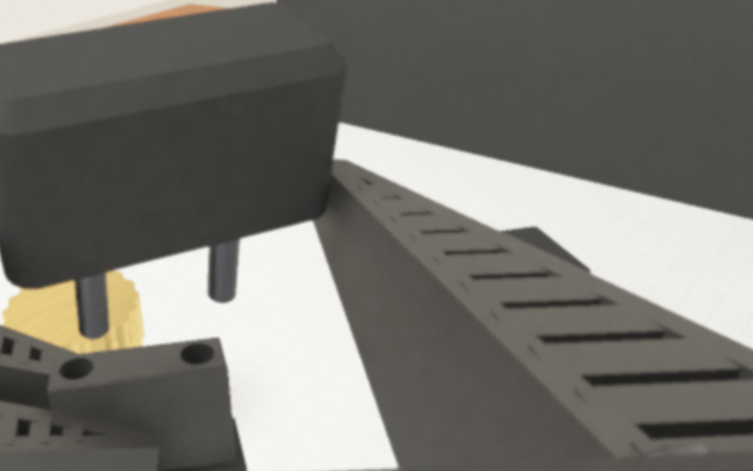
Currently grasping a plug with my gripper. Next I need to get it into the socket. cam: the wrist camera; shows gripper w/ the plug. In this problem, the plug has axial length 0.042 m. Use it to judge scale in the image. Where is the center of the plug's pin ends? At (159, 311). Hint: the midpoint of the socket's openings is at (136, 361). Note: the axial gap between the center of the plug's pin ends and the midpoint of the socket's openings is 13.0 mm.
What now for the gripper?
Swing the plug's back end 4° left and 15° away from the camera, pivoting on its tip. Turn it 15° clockwise, as seen from its back end. Shift the plug 0.0042 m left and 0.0078 m away from the camera. Then slide it straight in.

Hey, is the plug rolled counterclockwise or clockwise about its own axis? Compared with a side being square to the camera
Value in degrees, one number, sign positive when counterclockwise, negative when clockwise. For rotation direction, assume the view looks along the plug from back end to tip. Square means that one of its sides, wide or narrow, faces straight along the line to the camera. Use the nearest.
+19

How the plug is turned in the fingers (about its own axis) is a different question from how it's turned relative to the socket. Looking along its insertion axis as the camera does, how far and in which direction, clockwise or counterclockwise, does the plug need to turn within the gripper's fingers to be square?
It needs to turn 16° clockwise in the fingers.

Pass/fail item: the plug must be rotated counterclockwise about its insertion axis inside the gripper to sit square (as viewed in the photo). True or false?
False

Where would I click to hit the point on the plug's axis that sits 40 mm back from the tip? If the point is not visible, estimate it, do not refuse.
(157, 57)

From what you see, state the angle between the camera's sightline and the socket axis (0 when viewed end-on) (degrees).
55°

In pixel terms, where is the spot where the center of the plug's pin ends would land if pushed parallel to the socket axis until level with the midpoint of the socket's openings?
(168, 389)

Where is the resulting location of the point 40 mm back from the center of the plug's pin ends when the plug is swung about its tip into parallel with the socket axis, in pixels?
(127, 31)

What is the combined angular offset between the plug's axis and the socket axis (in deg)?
16°
